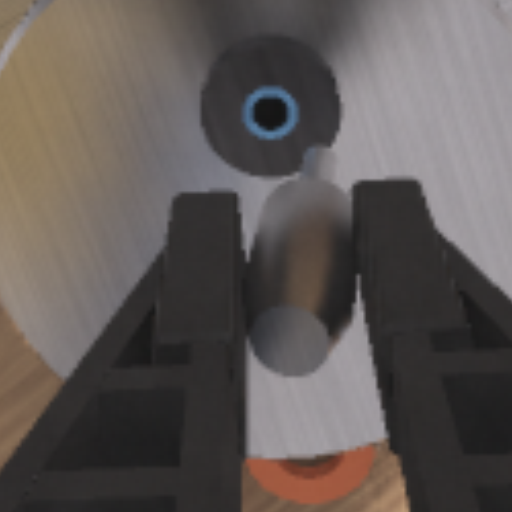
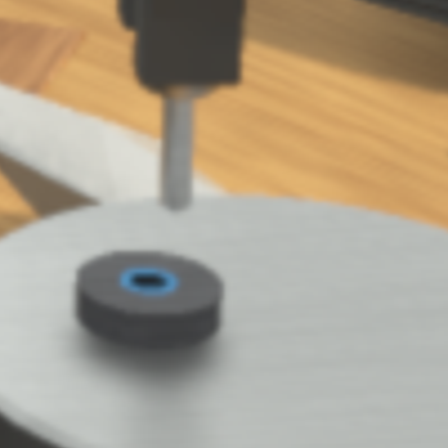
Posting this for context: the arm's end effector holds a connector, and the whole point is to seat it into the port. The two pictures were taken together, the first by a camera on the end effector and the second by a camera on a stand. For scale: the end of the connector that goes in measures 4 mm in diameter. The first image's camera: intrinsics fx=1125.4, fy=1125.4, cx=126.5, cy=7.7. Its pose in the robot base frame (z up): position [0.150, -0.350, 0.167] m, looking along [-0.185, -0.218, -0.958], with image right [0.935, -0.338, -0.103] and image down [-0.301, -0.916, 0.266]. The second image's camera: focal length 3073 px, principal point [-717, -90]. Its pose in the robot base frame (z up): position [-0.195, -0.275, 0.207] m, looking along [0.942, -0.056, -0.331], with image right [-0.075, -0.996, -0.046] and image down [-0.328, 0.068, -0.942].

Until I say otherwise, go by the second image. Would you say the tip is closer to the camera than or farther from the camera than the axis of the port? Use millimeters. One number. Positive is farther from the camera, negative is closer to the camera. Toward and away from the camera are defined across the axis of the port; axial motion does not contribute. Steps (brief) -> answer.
The second image: tip at [175, 206], port at [149, 281]
The first image: tip at [320, 159], port at [270, 113]
Let g be the gap along the axis, d the offset away from the second image's camera, and s the offset to the right in the second image
s ≈ 2.6 mm
In the second image it looks 9.4 mm out along the axis: 0.9 g + 0.44 d = 9.4
In the first image it looks 5.6 mm across the axis (right is positive): 1.0 d - 0.1 s = 5.6
Solving: g = 7.6 mm, d = 5.9 mm
Answer: +5.9
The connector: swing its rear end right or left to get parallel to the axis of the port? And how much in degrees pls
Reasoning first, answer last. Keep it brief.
Tip at [175, 206]
10 mm back along its center line: [177, 136]
If it were straight, that would be at [179, 131]
The difference has a component of 1.6 px left
At about 8.54 px/mm, that's 1.6 / 8.54 = 0.2 mm
Its rear end leans asin(0.2 / 10) = 1° that way, so its tip points right
Answer: Right, 1°
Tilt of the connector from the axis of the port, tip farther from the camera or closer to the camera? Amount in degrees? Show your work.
If it were straight, the connector would be seen about 65° from end-on
It's seen about 58° from end-on
Its rear end leans 65 - 58 = 7° closer to the camera, so its tip points farther from the camera
Answer: Farther, 7°
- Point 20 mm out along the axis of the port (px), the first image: [273, 179]
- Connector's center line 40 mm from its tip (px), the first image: [291, 333]
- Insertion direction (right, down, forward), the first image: [0.10, -0.27, 0.96]
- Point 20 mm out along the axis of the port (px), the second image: [156, 131]
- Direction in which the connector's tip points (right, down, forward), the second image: [0.10, 0.90, 0.43]
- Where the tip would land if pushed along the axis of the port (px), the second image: [171, 262]
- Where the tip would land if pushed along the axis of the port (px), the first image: [316, 134]
